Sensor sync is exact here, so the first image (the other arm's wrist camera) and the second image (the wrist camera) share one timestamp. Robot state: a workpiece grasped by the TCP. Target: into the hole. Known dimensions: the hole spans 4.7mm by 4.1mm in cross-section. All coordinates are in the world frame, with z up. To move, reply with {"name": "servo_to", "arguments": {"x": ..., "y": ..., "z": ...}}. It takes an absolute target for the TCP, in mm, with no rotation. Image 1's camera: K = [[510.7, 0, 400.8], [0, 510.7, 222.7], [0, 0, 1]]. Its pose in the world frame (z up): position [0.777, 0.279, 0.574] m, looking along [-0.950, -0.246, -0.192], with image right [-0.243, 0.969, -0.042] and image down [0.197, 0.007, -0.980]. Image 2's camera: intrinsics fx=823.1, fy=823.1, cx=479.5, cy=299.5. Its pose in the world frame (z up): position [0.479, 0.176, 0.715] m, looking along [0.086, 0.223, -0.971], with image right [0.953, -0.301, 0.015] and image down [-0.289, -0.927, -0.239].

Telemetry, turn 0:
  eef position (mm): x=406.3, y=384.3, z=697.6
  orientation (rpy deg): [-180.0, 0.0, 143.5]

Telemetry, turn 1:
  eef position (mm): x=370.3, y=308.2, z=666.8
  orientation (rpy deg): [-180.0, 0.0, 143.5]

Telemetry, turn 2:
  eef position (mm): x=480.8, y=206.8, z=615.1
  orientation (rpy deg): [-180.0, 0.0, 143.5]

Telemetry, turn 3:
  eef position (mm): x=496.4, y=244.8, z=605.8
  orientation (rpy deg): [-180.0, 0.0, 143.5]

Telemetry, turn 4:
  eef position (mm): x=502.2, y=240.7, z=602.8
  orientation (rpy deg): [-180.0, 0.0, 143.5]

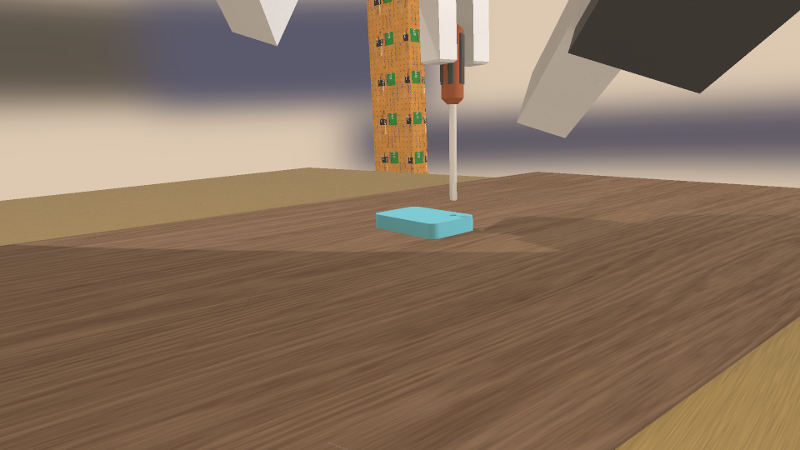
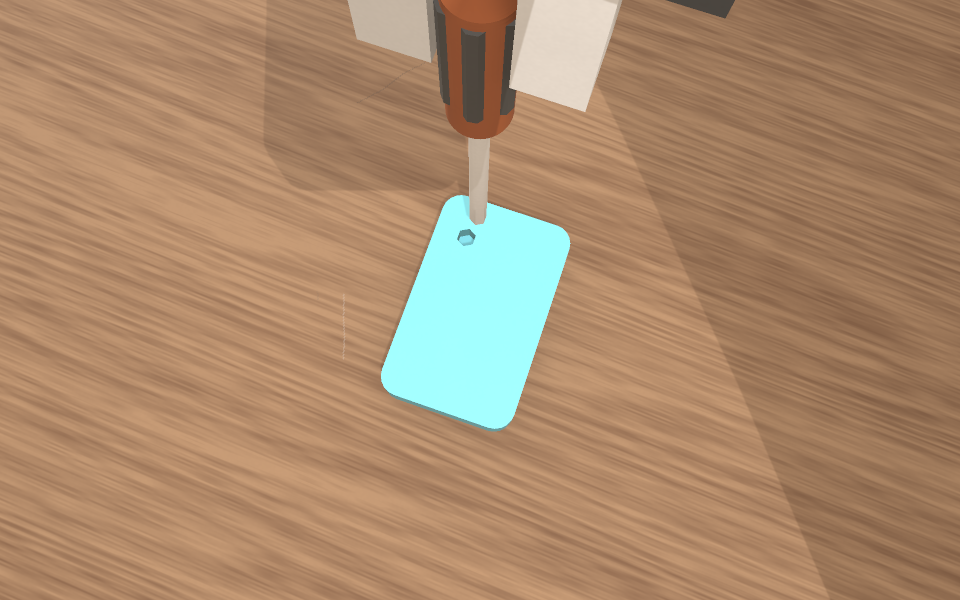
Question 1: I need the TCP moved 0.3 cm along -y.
{"name": "servo_to", "arguments": {"x": 502.2, "y": 237.7, "z": 602.8}}

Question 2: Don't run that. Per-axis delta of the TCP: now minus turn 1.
x=131.9, y=-67.5, z=-64.0
